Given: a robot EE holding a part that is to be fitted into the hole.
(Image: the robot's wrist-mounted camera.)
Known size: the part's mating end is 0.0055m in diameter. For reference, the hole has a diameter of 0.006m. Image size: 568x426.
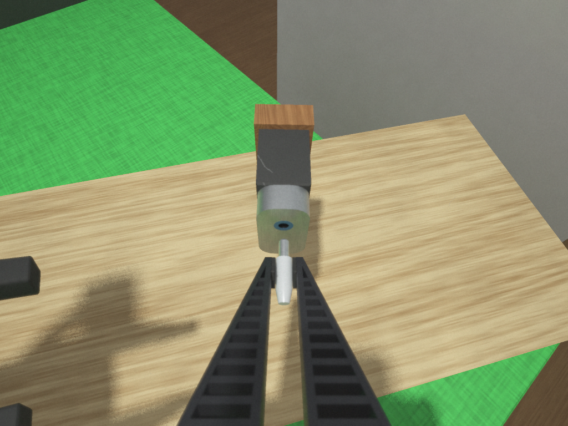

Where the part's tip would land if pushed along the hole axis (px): x=284, y=226
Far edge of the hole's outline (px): x=283, y=228
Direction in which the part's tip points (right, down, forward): [0.00, -0.85, 0.52]
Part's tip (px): x=283, y=240
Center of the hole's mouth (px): x=283, y=225
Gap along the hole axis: 8.6 mm
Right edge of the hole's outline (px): x=288, y=225
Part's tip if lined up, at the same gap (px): x=283, y=239
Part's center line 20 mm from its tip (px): x=283, y=275
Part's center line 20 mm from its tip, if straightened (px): x=283, y=275

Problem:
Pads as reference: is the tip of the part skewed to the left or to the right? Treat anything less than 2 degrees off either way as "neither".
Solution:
neither
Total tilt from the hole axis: 0 degrees
